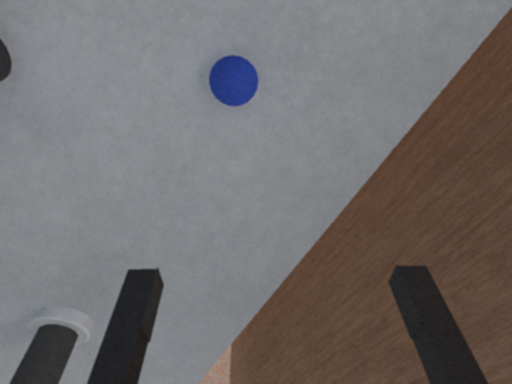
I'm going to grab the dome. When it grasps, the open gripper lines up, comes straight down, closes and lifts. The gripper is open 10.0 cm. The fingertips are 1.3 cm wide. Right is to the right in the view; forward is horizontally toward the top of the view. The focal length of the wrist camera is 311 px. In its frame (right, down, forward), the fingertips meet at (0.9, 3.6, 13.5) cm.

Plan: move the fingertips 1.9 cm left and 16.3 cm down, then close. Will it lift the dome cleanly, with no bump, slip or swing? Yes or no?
No

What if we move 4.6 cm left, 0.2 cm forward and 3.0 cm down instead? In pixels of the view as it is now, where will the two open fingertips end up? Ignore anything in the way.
(82, 223) and (281, 221)

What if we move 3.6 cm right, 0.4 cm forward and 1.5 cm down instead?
(244, 241) and (459, 239)

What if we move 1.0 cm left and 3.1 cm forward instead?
(118, 226) and (388, 223)

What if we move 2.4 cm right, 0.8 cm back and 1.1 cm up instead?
(216, 307) and (451, 304)

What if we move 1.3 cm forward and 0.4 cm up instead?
(152, 263) and (404, 260)

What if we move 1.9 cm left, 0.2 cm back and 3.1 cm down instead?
(138, 227) and (332, 225)

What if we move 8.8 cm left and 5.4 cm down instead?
(24, 196) and (202, 194)
